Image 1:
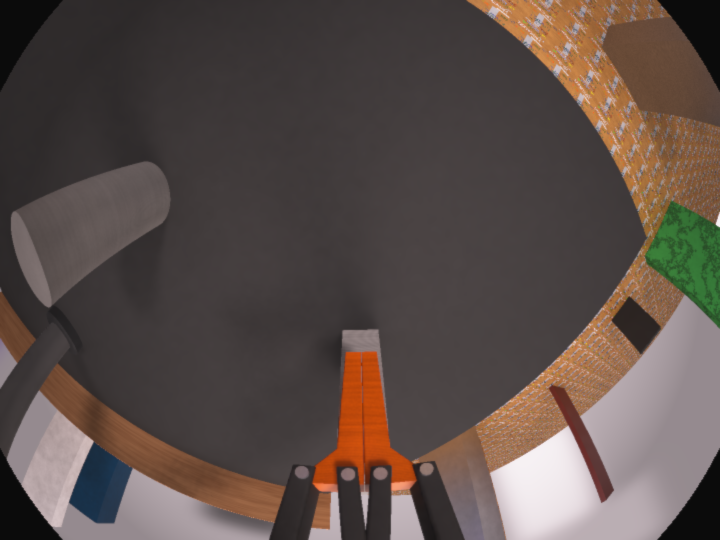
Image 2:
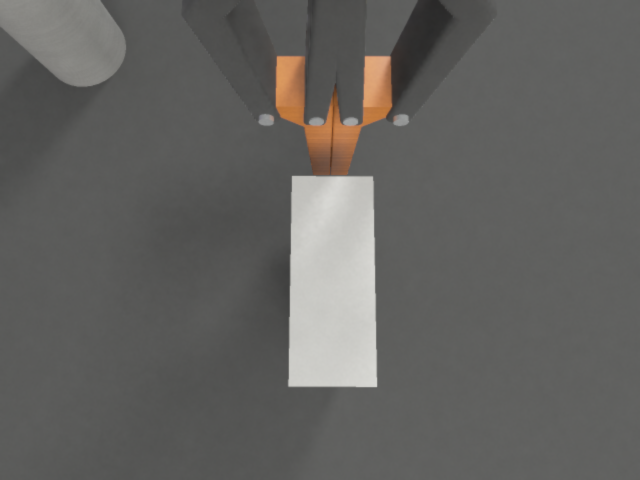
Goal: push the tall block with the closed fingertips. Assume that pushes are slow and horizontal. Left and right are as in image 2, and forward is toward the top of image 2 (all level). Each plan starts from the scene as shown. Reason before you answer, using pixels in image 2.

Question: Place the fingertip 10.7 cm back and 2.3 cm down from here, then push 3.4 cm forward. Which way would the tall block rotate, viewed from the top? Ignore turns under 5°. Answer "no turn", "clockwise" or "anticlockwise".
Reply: Center of mass: (329, 287)
Path: (329, 402) to (329, 325)
The line of the push goes through the center of mass.
That leaves almost no lever to turn it.
Answer: no turn

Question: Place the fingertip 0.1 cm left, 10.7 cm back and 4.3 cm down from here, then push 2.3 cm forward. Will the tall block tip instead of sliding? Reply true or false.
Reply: Center of mass: (329, 287)
Path: (328, 397) to (328, 348)
The push is 0.9 cm up, and the edge of the base is 3.2 cm past the center of mass.
Tipping takes table friction over about 3.6, and most tables have less.
Answer: false
